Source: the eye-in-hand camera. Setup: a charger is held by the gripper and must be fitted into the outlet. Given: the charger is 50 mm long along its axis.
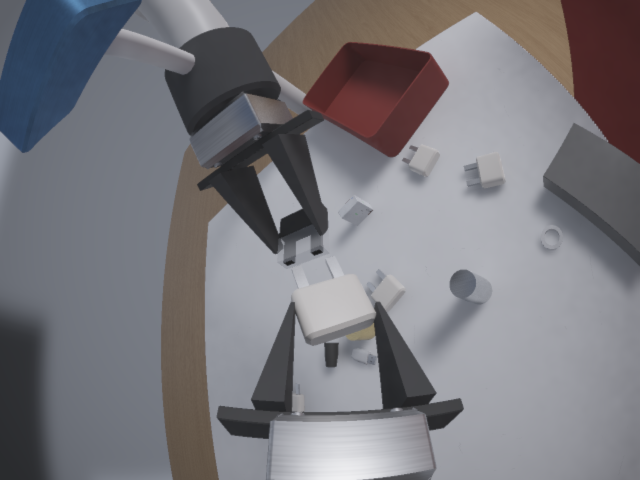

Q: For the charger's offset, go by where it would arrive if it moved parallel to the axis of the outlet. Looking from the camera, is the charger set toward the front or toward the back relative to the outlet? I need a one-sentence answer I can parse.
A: It is set toward the front.

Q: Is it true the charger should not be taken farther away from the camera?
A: No

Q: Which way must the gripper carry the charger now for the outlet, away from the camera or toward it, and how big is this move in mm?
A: Away from the camera, 5 mm.

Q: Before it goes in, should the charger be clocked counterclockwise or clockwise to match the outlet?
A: counterclockwise

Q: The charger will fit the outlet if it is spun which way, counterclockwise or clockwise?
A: counterclockwise

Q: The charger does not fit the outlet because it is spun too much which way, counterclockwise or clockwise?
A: clockwise

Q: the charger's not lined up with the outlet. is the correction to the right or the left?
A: to the left

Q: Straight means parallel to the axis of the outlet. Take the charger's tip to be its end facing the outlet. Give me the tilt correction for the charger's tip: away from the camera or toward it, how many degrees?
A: Toward the camera, 5°

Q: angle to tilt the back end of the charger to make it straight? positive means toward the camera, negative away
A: -5°

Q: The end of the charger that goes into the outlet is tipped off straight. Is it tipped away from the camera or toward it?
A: away

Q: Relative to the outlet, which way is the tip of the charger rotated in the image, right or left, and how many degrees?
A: Left, 18 degrees

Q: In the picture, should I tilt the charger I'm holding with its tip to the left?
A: No

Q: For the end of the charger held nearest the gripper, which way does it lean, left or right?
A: right
